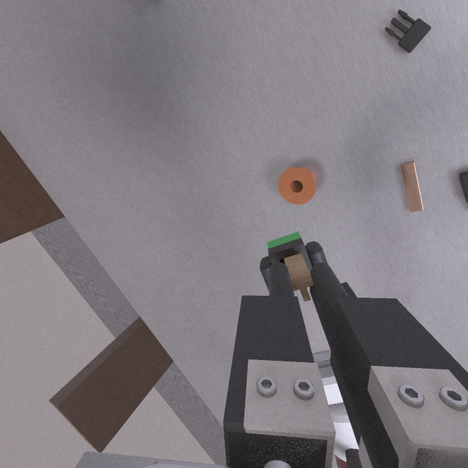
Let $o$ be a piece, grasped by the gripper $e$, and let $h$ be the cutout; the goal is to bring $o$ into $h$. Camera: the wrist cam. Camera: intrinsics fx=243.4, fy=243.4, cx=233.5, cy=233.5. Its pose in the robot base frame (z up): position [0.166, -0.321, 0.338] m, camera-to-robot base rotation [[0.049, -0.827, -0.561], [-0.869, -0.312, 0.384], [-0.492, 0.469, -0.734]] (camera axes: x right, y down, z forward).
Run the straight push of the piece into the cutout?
No. Tilt the piece's back end 3° to the far side, pivoting on its tip. Shift the piece 2 mm left and 1 mm to the far side. Then slide it straight in.
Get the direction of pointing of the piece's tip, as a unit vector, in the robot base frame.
[-0.29, 0.36, -0.89]
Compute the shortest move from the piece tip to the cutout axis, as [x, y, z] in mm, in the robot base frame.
[-2.1, 1.4, 1.2]
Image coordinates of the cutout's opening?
(291, 265)
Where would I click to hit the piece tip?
(295, 263)
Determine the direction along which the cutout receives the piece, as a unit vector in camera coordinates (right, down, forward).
[0.10, -0.34, 0.94]
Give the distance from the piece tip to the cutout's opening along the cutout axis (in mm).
1
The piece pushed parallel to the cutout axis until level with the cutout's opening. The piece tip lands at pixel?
(295, 262)
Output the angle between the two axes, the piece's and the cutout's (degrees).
3
